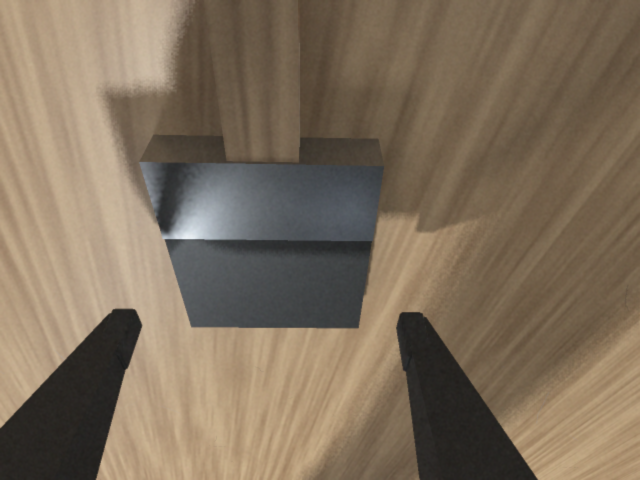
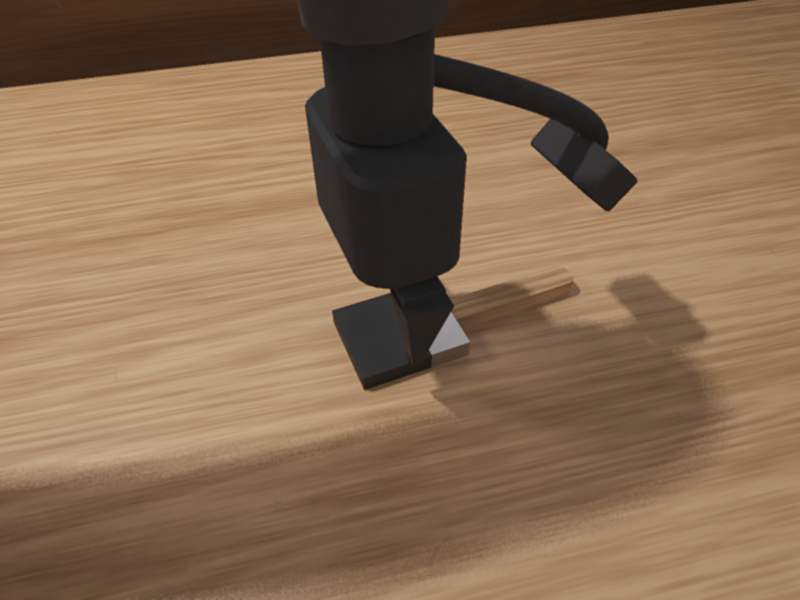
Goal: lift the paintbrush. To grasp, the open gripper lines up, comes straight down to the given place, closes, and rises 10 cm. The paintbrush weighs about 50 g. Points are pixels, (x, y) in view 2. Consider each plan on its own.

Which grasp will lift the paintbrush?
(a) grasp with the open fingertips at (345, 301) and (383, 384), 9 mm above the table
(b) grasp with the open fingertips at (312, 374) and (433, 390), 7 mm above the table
(a)

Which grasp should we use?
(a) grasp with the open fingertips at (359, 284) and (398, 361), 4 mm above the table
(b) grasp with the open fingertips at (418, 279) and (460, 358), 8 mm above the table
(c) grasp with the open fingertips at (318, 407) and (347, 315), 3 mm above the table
(b)

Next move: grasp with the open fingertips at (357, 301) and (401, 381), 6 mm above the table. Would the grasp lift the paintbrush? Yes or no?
Yes

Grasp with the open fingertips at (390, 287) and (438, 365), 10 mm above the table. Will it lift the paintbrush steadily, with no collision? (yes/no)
yes

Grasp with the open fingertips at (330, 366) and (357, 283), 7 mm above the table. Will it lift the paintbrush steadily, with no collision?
No

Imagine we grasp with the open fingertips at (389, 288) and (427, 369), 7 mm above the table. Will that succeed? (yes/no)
yes

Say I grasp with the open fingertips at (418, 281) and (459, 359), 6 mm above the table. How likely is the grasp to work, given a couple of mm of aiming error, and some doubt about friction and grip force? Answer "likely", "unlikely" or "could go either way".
likely
